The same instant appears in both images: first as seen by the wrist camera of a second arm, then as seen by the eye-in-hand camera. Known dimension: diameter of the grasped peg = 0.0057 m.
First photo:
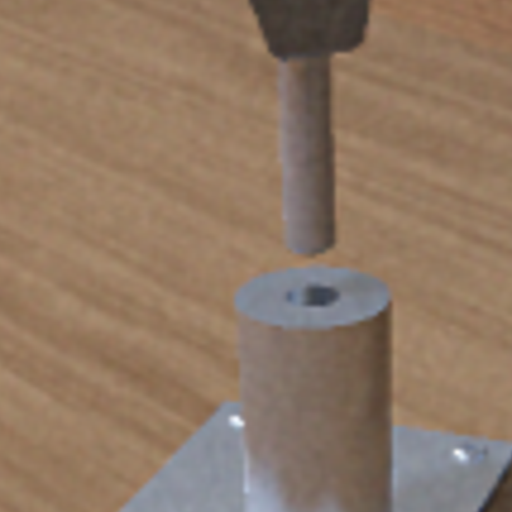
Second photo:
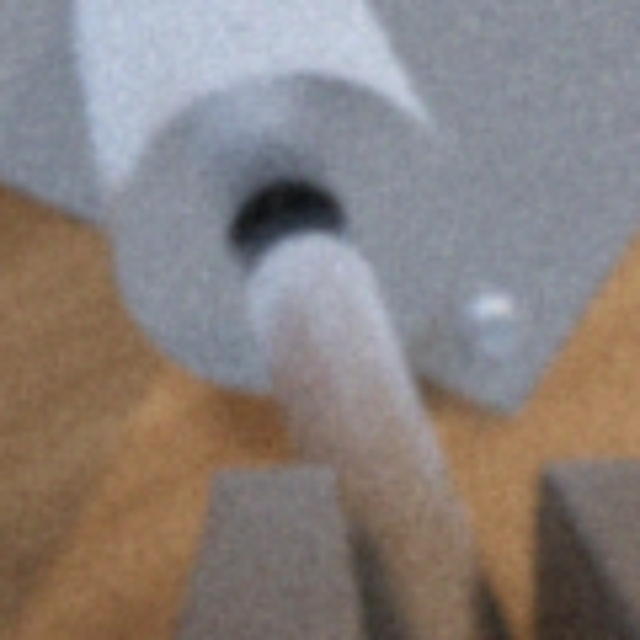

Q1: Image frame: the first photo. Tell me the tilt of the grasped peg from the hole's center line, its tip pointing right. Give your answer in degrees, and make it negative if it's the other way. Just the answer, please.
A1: 0
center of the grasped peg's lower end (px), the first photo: (310, 246)
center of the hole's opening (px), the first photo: (313, 296)
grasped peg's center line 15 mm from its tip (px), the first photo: (306, 114)
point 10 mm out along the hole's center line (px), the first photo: (310, 210)
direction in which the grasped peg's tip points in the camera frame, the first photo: [-0.01, 0.90, 0.44]
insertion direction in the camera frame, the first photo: [-0.01, 0.90, 0.44]
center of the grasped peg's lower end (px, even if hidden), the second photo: (308, 286)
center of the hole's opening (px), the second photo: (289, 236)
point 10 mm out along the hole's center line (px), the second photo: (320, 328)
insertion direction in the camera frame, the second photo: [-0.16, -0.41, 0.90]
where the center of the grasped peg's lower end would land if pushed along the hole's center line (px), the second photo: (291, 235)
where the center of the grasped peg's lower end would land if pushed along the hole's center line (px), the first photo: (312, 295)
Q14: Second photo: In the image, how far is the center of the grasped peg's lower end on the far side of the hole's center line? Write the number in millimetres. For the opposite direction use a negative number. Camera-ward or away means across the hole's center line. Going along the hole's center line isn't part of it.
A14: 0
